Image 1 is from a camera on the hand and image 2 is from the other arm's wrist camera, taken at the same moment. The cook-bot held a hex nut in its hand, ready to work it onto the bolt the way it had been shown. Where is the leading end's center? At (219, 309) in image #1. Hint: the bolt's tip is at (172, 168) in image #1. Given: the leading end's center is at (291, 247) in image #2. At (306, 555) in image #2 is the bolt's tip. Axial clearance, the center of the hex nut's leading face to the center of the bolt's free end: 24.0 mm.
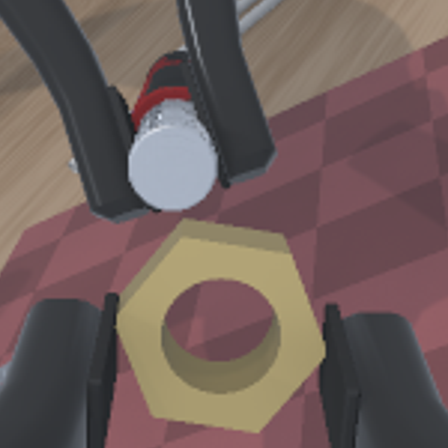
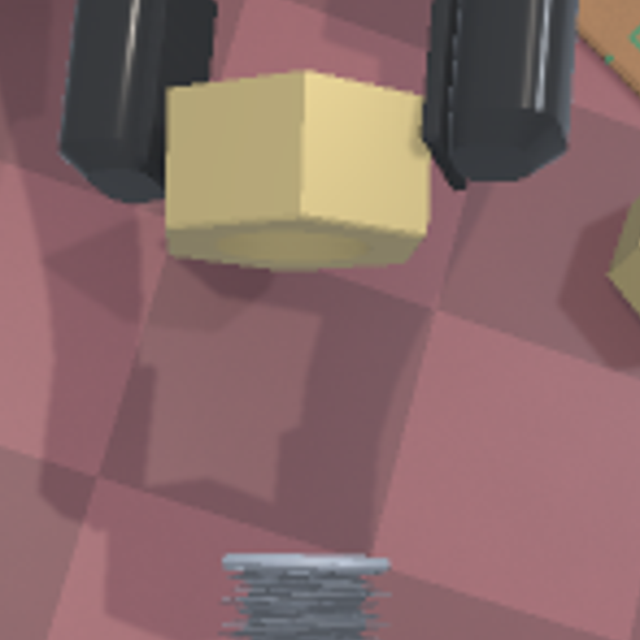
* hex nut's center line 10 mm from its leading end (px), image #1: (220, 336)
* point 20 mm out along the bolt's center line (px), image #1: (169, 199)
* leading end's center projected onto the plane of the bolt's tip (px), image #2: (282, 557)
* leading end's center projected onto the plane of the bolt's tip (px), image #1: (213, 255)
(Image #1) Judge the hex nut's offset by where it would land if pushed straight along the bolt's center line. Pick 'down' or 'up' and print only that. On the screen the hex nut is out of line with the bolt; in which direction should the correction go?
up
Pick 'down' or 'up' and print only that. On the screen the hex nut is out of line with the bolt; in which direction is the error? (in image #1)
down
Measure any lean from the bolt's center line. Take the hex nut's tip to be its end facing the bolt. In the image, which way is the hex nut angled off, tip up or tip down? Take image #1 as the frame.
Tip down
